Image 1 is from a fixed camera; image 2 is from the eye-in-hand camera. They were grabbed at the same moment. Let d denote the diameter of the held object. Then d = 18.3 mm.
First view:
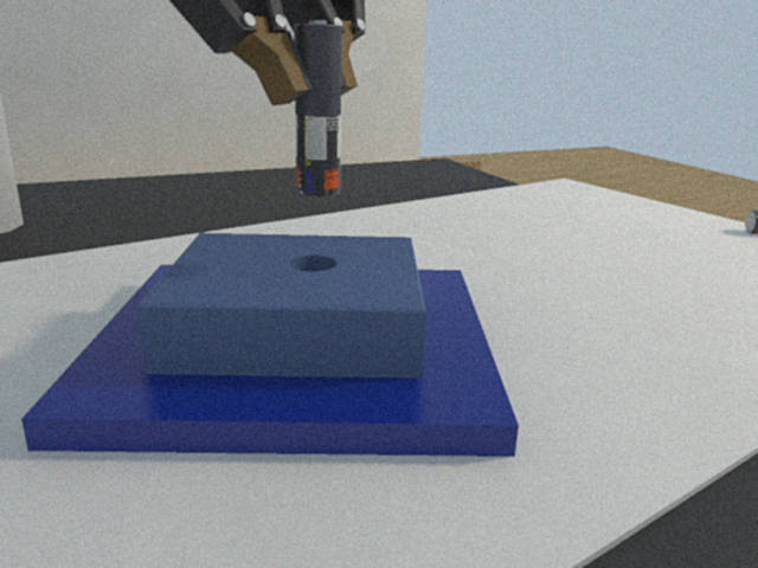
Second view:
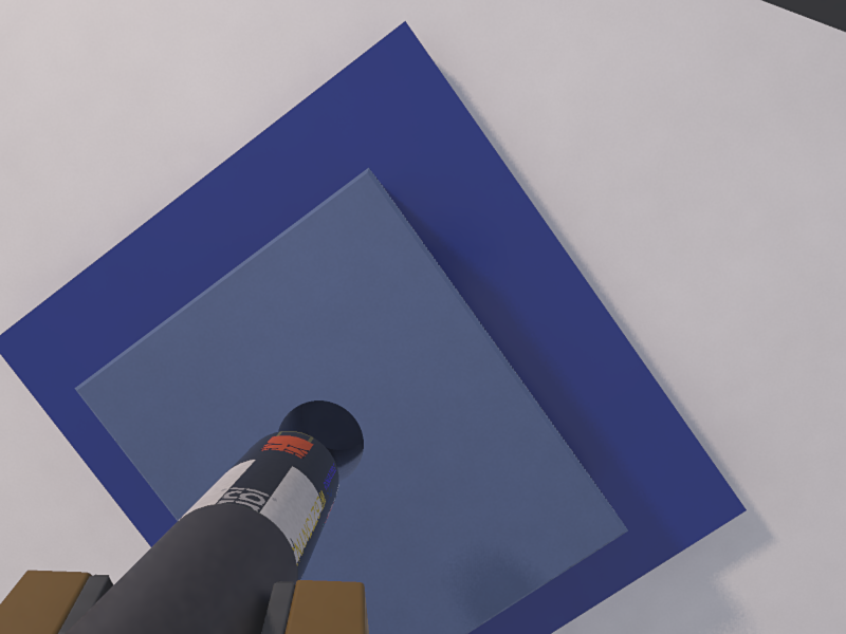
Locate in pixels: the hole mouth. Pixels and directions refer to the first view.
(313, 263)
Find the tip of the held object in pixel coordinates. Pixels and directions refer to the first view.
(318, 191)
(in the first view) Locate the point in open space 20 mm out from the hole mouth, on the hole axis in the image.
(312, 219)
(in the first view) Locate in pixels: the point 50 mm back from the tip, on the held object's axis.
(318, 65)
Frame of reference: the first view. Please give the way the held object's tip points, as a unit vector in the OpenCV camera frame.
[-0.04, 0.93, 0.37]
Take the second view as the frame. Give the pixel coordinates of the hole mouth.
(320, 443)
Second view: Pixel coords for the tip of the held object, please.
(290, 478)
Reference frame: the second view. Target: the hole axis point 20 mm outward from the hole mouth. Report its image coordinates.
(300, 474)
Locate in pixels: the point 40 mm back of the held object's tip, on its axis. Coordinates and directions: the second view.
(201, 610)
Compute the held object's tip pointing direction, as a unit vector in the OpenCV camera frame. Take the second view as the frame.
[0.04, -0.09, 0.99]
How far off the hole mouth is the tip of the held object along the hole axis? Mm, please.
33 mm
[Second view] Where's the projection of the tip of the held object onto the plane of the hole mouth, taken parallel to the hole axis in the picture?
(324, 425)
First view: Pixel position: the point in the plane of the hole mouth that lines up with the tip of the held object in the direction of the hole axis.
(319, 265)
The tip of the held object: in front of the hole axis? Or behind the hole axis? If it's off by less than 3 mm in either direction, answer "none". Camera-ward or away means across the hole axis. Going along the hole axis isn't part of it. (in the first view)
In front
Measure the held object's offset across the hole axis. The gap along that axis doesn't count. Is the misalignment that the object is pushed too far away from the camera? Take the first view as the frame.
No
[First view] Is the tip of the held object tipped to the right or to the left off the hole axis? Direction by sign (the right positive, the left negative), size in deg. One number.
0
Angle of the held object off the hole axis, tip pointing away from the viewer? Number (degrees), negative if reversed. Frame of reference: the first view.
0
